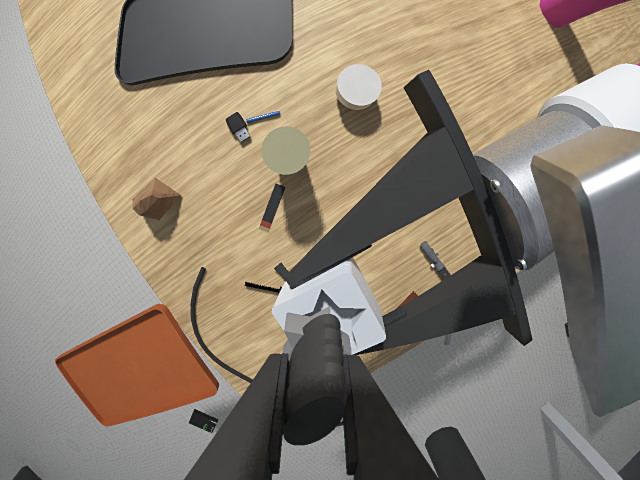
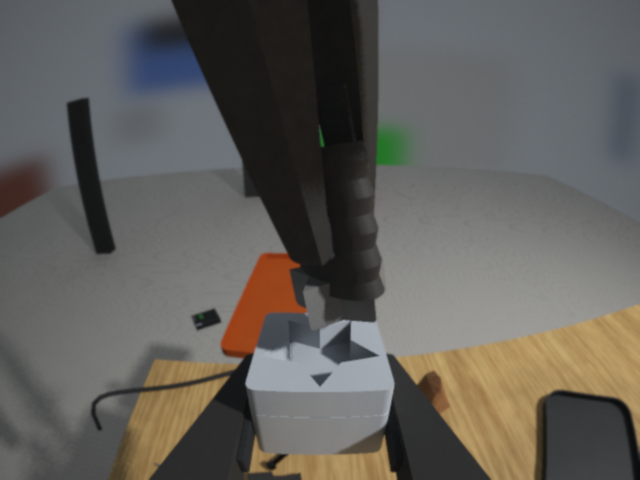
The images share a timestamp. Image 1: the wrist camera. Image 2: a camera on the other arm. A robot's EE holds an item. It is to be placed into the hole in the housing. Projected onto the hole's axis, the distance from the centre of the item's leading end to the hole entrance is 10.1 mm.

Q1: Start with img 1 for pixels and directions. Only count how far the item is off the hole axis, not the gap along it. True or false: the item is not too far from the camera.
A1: True
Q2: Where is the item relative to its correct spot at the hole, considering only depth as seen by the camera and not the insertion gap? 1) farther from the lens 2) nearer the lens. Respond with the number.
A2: 2
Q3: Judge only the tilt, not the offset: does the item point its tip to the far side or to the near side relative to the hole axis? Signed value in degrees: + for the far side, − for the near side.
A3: -7
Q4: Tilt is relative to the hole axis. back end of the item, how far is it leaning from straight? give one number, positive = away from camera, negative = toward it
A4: +7°
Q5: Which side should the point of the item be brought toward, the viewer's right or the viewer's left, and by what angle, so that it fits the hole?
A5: The viewer's right, 5°
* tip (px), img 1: (314, 331)
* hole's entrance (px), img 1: (329, 325)
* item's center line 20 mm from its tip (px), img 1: (313, 374)
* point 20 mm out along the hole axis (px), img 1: (326, 357)
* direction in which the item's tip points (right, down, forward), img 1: [0.00, -0.39, 0.92]
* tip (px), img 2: (342, 306)
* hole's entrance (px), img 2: (319, 345)
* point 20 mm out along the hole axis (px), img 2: (319, 273)
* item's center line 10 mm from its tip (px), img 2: (336, 269)
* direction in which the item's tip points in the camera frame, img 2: [0.16, 0.94, 0.29]
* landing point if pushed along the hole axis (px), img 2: (340, 340)
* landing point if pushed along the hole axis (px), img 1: (316, 316)
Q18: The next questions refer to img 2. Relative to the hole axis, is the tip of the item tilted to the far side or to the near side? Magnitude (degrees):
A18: 0 deg
